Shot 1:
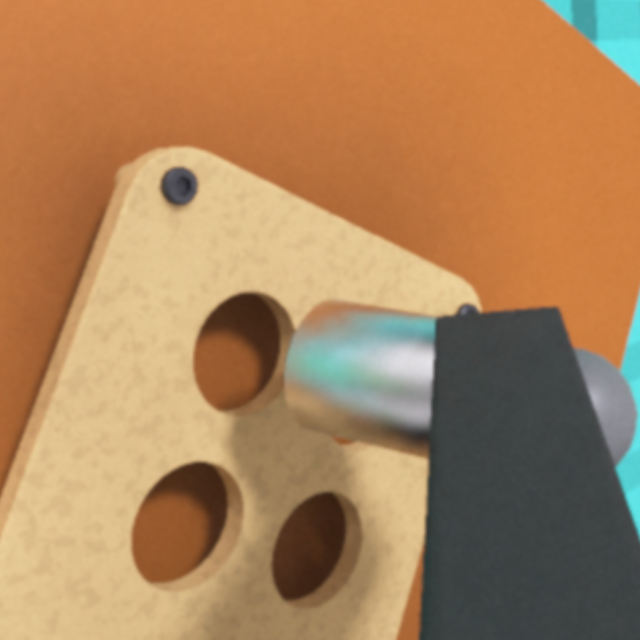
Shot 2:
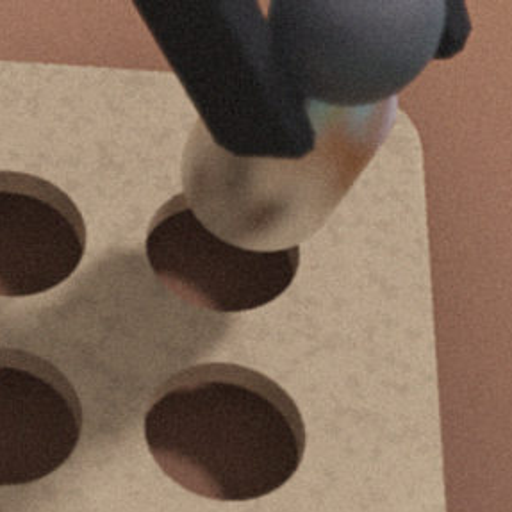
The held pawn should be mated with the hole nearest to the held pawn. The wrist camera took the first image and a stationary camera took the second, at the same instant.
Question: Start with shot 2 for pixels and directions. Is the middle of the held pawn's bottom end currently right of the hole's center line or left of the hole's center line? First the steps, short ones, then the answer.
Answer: Leading end at (259, 176), hole at (222, 247)
Gap along the axis ≈ 13.3 mm
Pushed straight in, it lands at (233, 257)
Its miss has a component of 13.1 px right
Scale that way ≈ 9.69 px/mm
Offset = 13.1 / 9.69 = 1.4 mm
Final answer: right
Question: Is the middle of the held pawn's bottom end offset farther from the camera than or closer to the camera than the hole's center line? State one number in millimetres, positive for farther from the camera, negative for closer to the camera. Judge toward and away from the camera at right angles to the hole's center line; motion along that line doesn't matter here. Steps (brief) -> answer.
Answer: Shot 2: leading end at (259, 176), hole at (222, 247)
Shot 1: leading end at (322, 363), hole at (247, 353)
Let g be the gap along the axis, d the offset away from shot 2's camera, and s the offset to the right in shot 2
s ≈ 1.4 mm
In shot 2 it looks 7.5 mm out along the axis: 0.61 g + 0.79 d = 7.5
In shot 1 it looks 9.0 mm out along the axis: 0.6 g - 0.76 d + 0.26 s = 9.0
Solving: g = 13.4 mm, d = -0.8 mm
Final answer: -0.8
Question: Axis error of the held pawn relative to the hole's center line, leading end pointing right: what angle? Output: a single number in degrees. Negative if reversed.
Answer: -6
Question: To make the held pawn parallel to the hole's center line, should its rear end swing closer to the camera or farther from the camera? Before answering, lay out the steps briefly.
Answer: If it were straight, the held pawn would be seen about 40° from end-on
It's seen about 27° from end-on
Its rear end leans 40 - 27 = 13° closer to the camera, so its leading end points farther from the camera
Final answer: farther
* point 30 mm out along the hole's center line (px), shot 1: (409, 394)
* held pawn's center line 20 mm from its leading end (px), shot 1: (468, 394)
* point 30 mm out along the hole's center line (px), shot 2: (284, 48)
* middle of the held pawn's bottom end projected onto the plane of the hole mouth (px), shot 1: (256, 347)
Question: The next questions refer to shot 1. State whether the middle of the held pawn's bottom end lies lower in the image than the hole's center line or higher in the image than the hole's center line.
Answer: higher
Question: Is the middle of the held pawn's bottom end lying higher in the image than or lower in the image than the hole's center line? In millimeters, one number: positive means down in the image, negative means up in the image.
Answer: -1.0
